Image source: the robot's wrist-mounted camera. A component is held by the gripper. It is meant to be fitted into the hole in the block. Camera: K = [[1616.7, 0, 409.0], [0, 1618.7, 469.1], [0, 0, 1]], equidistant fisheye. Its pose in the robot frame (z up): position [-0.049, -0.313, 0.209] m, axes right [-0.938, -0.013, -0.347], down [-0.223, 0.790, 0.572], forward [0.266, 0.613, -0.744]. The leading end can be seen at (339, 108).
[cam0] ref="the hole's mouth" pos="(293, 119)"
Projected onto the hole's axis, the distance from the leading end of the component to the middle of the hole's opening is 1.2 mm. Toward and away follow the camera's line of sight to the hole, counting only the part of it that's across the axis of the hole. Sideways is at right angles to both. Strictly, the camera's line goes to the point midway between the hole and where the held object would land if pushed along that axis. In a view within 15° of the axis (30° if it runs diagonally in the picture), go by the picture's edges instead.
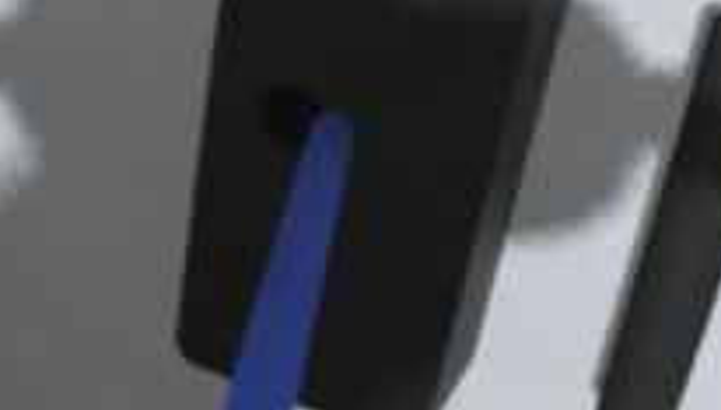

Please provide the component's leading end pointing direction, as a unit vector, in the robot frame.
[0.32, 0.20, -0.93]
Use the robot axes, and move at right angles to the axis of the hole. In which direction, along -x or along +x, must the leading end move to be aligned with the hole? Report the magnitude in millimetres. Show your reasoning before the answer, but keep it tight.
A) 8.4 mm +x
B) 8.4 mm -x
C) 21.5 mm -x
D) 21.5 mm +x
Move right ≈ -4.0 mm, along [-0.76, 0.65, 0.00]
Move farther from the camera ≈ 8.3 mm, along [0.65, 0.76, 0.00]
x: -4.0 × -0.76 + 8.3 × 0.65 = 8.4 mm
Answer: A
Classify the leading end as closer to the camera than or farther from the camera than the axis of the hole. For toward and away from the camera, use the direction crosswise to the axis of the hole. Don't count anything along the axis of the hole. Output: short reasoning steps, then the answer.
Leading end at (339, 108), hole at (293, 119)
Gap along the axis ≈ 1.2 mm
Pushed straight in, it lands at (342, 105)
Its miss has a component of 43.4 px closer to the camera
Scale that way ≈ 5.25 px/mm
Offset = 43.4 / 5.25 = 8.3 mm
Answer: Closer
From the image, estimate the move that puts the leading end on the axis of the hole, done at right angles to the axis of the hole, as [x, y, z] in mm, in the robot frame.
[8.4, 3.7, 0.0]
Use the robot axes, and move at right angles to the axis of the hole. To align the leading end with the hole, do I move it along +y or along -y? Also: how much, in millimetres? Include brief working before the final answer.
Move right ≈ -4.0 mm, along [-0.76, 0.65, 0.00]
Move farther from the camera ≈ 8.3 mm, along [0.65, 0.76, 0.00]
y: -4.0 × 0.65 + 8.3 × 0.76 = 3.7 mm
Answer: 3.7 mm +y
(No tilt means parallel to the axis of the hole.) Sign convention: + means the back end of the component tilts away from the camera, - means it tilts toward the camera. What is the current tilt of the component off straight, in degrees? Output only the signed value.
-21
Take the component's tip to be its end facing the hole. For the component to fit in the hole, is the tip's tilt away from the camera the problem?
Yes
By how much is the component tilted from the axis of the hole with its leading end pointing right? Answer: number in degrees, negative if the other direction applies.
-7
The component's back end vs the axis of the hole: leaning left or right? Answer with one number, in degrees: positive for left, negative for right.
-7
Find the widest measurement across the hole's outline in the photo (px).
72
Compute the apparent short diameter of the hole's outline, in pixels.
59
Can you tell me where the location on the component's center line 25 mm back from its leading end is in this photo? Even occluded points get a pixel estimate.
(328, 150)
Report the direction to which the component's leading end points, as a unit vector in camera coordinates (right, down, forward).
[0.02, -0.45, 0.89]
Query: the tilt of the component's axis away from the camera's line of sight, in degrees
14
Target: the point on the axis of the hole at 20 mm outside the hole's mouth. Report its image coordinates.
(239, 173)
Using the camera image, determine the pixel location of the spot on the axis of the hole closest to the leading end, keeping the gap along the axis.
(290, 122)
